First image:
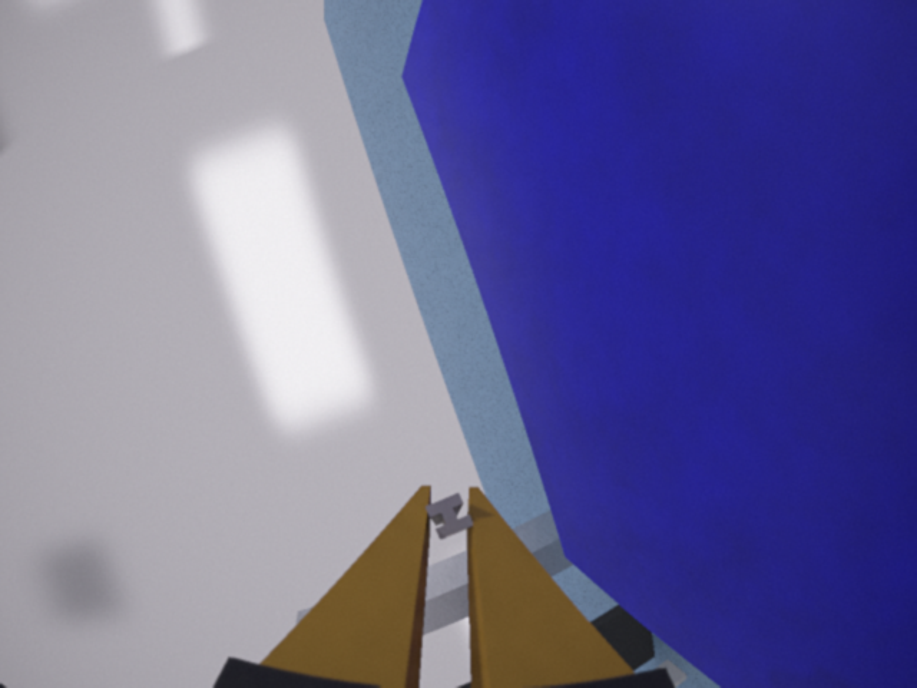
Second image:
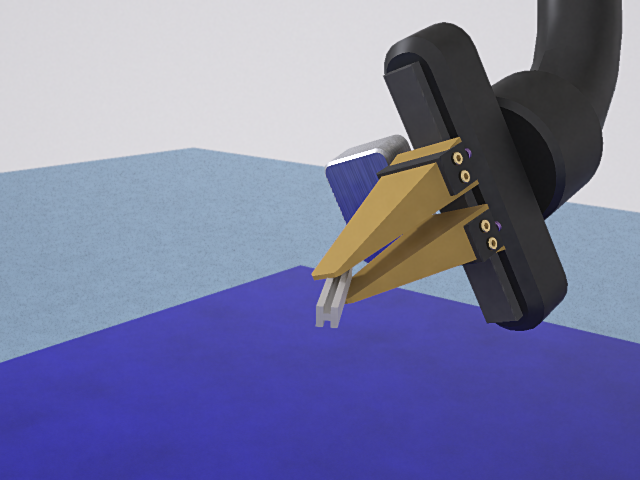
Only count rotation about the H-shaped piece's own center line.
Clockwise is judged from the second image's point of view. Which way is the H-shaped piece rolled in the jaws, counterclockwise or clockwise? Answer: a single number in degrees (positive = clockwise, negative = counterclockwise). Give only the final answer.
26
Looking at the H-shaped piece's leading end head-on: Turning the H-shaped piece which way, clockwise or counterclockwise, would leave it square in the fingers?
Counterclockwise
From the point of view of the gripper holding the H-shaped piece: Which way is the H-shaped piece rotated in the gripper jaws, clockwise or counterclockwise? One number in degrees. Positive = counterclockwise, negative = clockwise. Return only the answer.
26
